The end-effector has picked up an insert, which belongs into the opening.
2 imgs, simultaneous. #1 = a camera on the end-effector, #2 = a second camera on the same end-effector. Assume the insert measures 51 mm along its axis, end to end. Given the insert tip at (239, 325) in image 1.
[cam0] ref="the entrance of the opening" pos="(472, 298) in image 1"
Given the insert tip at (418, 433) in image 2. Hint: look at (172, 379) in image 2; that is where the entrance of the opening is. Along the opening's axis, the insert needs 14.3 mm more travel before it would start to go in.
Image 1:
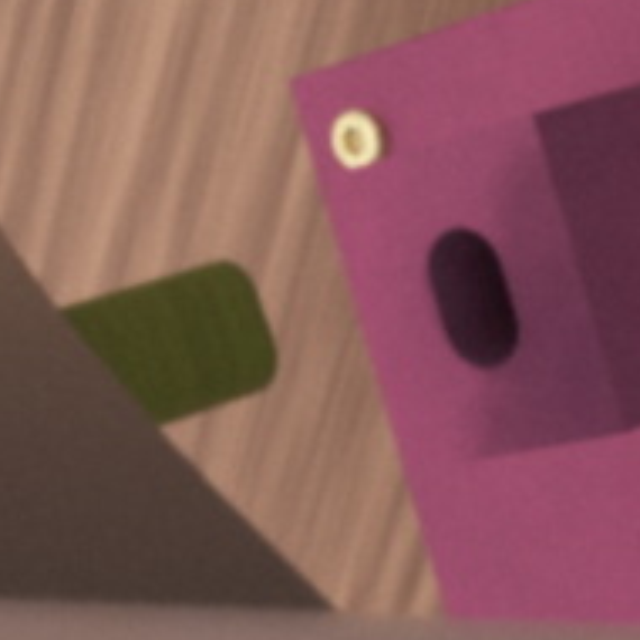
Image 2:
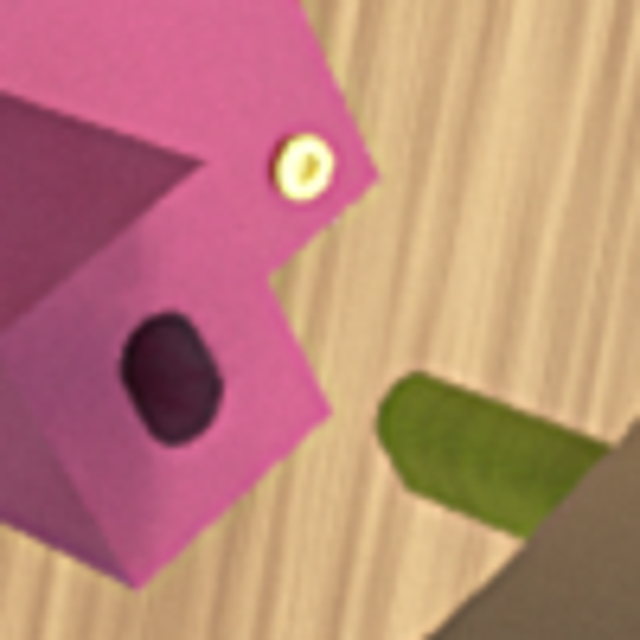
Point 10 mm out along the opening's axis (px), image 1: (358, 337)
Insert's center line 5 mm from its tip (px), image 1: (176, 346)
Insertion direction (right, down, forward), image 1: [0.73, -0.19, 0.65]
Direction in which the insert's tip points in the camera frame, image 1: [0.73, -0.19, 0.65]
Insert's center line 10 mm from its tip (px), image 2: (552, 487)
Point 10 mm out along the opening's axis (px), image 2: (290, 429)
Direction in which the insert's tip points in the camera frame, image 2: [-0.73, -0.24, 0.64]
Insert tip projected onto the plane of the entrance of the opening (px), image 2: (245, 362)
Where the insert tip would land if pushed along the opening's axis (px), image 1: (405, 271)
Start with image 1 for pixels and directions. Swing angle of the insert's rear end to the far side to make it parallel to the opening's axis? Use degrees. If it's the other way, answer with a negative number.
0
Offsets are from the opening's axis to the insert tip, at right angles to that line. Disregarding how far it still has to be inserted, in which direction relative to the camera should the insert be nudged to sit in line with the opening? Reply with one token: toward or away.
toward
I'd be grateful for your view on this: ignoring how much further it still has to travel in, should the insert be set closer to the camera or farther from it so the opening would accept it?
closer
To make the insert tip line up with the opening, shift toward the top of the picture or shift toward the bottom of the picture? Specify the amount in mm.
3 mm down
